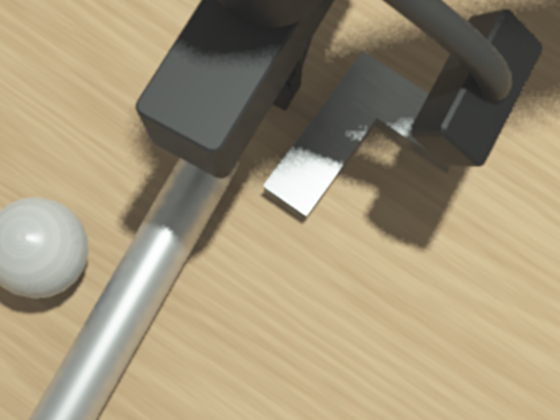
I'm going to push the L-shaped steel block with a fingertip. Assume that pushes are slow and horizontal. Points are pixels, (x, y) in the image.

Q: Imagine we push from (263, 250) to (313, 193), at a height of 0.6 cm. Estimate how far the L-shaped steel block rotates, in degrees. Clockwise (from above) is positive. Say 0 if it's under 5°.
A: 0
